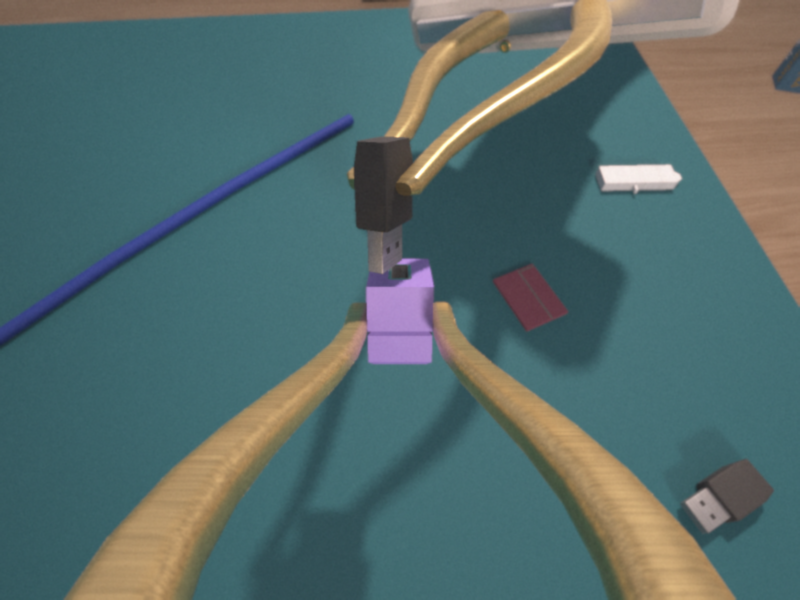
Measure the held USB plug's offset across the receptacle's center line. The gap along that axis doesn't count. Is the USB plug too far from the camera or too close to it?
Too close to the camera, by 4.6 mm.
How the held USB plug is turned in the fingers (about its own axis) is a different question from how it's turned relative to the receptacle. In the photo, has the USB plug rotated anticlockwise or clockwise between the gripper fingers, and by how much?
It has rotated 7° anticlockwise between the fingers.
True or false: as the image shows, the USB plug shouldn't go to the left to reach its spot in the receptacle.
True
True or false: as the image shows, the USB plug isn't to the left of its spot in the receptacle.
False
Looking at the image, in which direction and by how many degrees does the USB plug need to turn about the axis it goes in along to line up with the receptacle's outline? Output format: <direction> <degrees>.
counterclockwise 26
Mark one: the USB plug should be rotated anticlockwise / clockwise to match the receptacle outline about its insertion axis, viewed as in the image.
anticlockwise
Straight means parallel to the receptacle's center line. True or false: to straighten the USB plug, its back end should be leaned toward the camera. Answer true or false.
false
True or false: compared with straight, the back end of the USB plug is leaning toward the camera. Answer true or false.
true
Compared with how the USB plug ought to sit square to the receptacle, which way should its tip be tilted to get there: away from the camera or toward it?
Toward it
